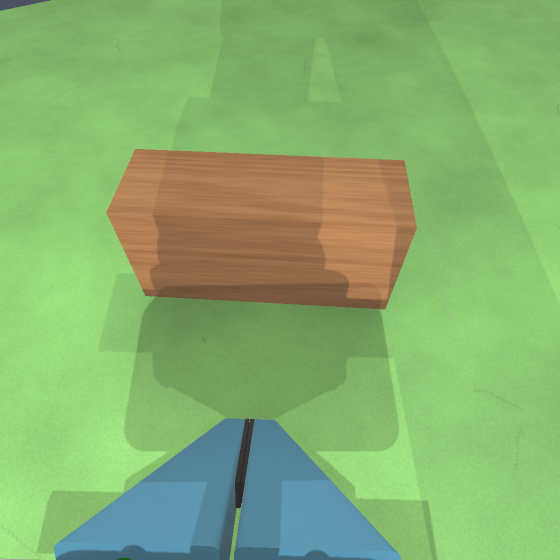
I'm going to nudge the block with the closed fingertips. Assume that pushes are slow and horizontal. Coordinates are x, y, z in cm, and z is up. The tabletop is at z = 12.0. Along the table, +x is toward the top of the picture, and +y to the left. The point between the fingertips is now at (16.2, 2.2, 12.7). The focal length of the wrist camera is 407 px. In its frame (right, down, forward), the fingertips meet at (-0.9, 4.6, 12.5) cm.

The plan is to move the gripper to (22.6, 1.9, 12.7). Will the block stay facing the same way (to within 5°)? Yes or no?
Yes
